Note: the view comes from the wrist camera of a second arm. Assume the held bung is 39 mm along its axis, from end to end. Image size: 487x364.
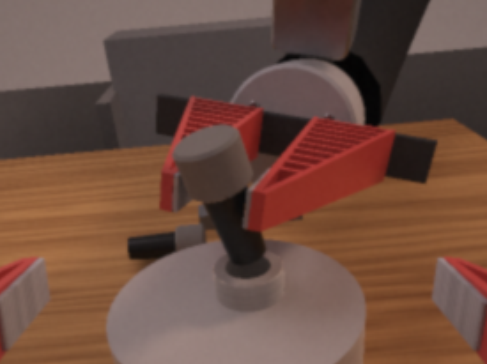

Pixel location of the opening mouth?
(247, 266)
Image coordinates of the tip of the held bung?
(247, 252)
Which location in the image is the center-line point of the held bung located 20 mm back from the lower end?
(227, 199)
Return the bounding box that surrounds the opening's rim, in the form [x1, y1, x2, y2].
[224, 254, 270, 279]
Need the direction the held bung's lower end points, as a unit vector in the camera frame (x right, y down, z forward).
[0.30, 0.78, 0.55]
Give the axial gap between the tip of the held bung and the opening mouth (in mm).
5 mm
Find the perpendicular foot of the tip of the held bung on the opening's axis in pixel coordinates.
(246, 252)
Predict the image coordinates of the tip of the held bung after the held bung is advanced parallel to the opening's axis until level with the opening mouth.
(248, 266)
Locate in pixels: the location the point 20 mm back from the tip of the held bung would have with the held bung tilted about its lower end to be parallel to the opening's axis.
(242, 193)
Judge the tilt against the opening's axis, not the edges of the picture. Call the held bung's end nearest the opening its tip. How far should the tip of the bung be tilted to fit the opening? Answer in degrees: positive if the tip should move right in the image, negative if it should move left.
-13°
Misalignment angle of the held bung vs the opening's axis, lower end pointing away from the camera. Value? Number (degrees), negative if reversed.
5
